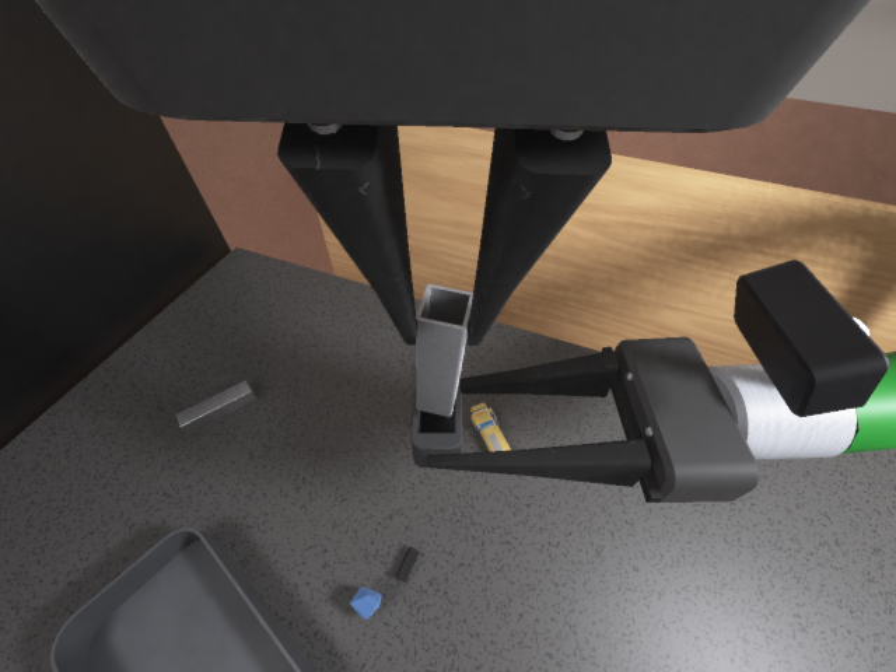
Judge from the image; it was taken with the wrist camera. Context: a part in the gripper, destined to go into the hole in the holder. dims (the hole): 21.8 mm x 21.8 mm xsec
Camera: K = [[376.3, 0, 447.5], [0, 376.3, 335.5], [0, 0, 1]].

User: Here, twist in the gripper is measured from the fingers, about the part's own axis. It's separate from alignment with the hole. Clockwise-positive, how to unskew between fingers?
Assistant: -12°
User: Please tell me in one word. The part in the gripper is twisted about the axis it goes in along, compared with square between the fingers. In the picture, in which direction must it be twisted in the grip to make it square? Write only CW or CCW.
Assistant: CCW
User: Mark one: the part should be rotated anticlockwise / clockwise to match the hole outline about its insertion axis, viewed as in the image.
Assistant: anticlockwise
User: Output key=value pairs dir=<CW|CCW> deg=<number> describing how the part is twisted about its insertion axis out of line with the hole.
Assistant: dir=CW deg=12
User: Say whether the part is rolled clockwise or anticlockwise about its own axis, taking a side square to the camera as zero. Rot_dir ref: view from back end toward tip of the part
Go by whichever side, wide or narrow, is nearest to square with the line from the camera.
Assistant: clockwise
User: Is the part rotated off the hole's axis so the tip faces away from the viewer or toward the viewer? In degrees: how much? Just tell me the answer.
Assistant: 2° away
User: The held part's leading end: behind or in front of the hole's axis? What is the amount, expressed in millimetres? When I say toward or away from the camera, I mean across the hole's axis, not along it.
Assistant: 5.2 mm behind
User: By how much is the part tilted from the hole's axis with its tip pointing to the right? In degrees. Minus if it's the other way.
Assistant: -2
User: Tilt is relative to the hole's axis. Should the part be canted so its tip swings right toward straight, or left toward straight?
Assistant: Right
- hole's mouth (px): (437, 415)
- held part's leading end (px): (437, 397)
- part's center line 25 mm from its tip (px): (439, 374)
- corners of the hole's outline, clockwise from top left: (419, 398), (455, 399), (455, 433), (417, 432)
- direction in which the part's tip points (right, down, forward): [-0.06, 0.60, 0.80]
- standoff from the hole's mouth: 11.7 mm
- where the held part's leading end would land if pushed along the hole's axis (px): (437, 407)
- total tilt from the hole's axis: 3°
